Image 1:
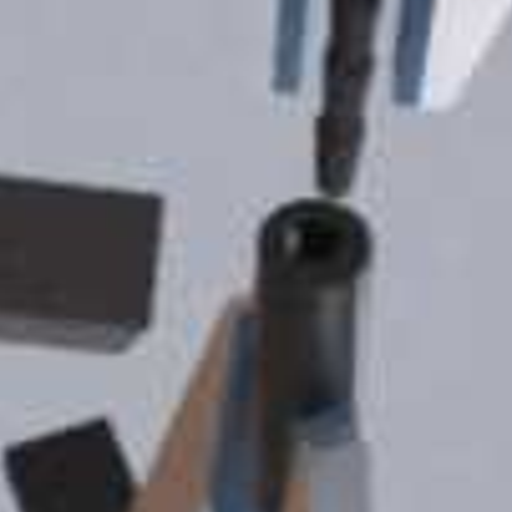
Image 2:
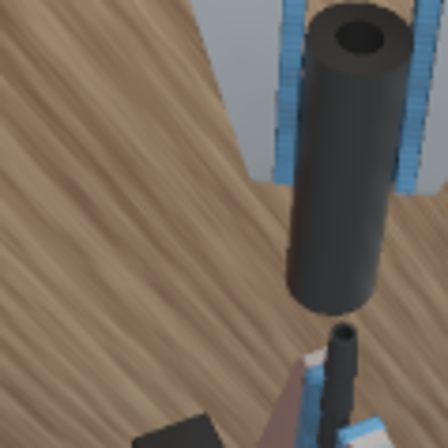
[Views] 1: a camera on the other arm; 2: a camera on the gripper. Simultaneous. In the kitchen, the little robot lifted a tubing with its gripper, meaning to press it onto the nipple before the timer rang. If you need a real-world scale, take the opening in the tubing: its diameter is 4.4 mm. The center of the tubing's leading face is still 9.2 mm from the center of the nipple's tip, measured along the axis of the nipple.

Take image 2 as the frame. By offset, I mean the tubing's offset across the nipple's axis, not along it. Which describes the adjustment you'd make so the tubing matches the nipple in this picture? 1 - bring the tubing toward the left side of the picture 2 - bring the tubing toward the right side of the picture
2
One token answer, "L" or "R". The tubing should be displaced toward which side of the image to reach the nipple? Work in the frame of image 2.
R
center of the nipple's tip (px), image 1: (333, 183)
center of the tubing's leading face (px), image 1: (314, 240)
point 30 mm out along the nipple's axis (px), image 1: (305, 413)
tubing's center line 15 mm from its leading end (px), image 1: (308, 354)
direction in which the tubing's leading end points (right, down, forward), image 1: [0.03, -0.80, -0.61]
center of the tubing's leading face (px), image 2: (330, 279)
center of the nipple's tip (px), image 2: (344, 333)
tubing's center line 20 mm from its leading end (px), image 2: (346, 152)
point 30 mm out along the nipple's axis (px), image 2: (365, 141)
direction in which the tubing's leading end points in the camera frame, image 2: [-0.06, 0.74, 0.66]
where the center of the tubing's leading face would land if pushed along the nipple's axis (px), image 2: (325, 332)
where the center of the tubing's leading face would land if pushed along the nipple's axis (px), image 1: (323, 163)
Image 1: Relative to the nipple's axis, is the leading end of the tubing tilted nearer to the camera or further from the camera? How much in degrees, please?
0°
